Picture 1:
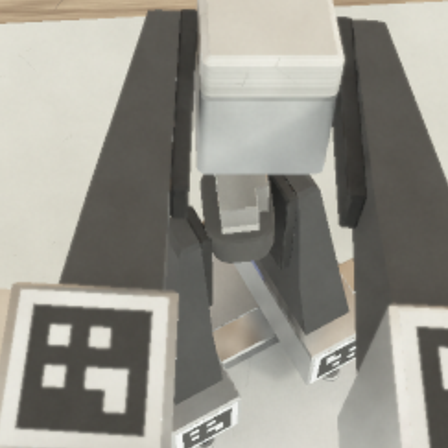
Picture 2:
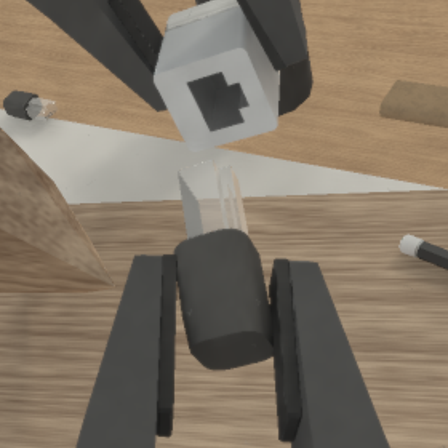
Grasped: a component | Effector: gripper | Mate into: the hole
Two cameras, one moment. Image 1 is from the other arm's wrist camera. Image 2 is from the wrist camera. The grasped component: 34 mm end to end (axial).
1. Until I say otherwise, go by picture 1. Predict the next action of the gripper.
Swing the component's back end 3° to the left and 21° nearer to the camera, pivoting on its tip. Twist it 4° anticlockwise, as seen from its back end. Move the component 3 mm to the right and 4 mm nearer to the camera. Then guide it straight in.
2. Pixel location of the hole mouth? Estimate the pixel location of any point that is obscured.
(255, 123)
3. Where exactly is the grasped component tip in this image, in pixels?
(234, 176)
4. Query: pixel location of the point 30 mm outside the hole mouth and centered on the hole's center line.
(243, 234)
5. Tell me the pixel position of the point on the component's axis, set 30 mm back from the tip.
(238, 222)
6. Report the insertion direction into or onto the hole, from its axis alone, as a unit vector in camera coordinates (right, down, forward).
[0.01, -0.74, -0.68]
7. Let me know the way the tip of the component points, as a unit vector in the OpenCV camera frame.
[-0.09, -0.46, -0.89]
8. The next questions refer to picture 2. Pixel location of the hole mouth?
(215, 102)
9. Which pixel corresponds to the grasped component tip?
(205, 180)
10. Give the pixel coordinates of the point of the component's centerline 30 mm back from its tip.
(230, 331)
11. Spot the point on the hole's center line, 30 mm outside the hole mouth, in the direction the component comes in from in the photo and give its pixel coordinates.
(201, 204)
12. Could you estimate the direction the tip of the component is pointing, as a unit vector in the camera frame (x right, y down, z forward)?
[-0.10, -0.85, 0.51]
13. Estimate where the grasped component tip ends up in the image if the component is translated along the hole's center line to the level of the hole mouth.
(213, 120)
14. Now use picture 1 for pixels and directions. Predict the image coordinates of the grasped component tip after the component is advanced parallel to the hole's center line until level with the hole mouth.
(241, 104)
